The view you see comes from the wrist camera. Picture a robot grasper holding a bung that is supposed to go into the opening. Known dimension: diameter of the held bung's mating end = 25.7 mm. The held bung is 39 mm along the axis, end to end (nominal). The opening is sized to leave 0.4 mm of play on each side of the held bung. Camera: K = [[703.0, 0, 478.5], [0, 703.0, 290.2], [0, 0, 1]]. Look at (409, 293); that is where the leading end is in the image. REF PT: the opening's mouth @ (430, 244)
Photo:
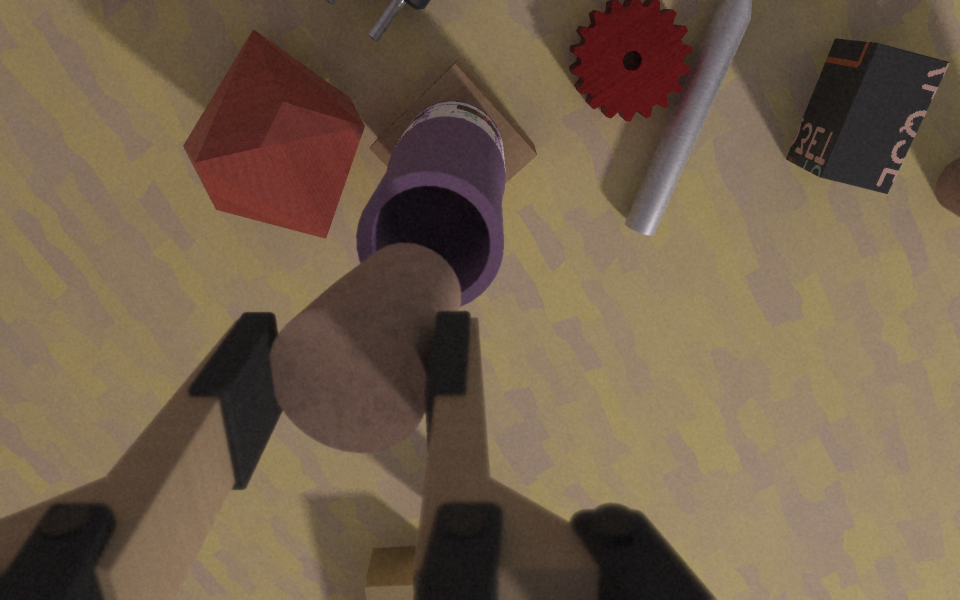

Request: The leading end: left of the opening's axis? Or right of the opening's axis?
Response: left
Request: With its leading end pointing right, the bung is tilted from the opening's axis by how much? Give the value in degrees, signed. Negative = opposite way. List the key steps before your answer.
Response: Leading end at (409, 293)
30 mm back along its center line: (364, 357)
If it were straight, that would be at (391, 359)
The difference has a component of 26.1 px left
At about 5.76 px/mm, that's 26.1 / 5.76 = 4.5 mm
Its back end leans asin(4.5 / 30) = 9° that way, so its leading end points right
=> +9
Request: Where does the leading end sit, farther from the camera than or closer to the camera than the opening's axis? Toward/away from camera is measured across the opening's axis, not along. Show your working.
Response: Leading end at (409, 293), opening at (430, 244)
Gap along the axis ≈ 8.5 mm
Pushed straight in, it lands at (413, 278)
Its miss has a component of 37.2 px farther from the camera
Scale that way ≈ 4.2 px/mm
Offset = 37.2 / 4.2 = 8.9 mm
=> farther
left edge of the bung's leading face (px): (359, 276)
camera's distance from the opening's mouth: 15.6 cm
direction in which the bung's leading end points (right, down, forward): [0.17, -0.37, 0.91]
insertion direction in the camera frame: [0.02, -0.38, 0.92]
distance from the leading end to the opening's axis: 9.0 mm
